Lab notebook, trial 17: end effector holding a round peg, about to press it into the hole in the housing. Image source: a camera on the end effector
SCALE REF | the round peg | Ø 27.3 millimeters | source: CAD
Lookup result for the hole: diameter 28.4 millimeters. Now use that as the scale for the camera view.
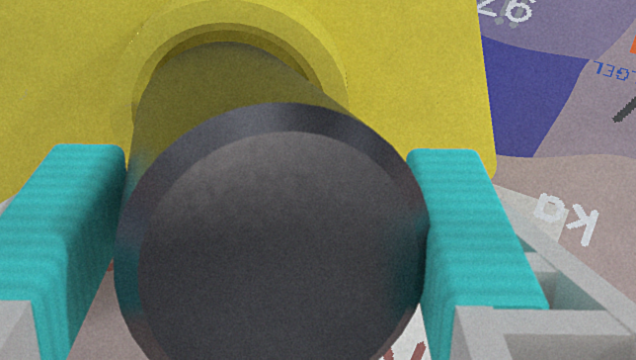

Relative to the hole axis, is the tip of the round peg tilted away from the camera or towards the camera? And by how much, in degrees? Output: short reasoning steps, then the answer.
Tip at (224, 127)
50 mm back along its center line: (272, 243)
If it were straight, that would be at (162, 349)
The difference has a component of 114.2 px towards the camera
At about 8.89 px/mm, that's 114.2 / 8.89 = 12.8 mm
Its tail end leans asin(12.8 / 50) = 15° that way, so its tip points away from the camera
Final answer: away, 15°

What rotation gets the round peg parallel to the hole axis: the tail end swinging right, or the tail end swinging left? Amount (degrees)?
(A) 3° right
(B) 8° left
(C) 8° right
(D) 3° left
B

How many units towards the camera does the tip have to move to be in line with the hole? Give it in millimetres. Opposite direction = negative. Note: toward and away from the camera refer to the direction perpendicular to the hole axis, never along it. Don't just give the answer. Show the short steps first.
Tip at (224, 127), hole at (229, 117)
Gap along the axis ≈ 4.5 mm
Pushed straight in, it lands at (227, 116)
Its miss has a component of 0.9 px towards the camera
Scale that way ≈ 5.62 px/mm
Offset = 0.9 / 5.62 = 0.2 mm
Final answer: -0.2
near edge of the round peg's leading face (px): (241, 55)
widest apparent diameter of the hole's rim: 176 px
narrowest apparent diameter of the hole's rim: 159 px
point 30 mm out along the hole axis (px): (203, 214)
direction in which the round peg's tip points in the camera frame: [-0.20, -0.20, 0.96]
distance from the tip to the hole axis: 0.4 mm
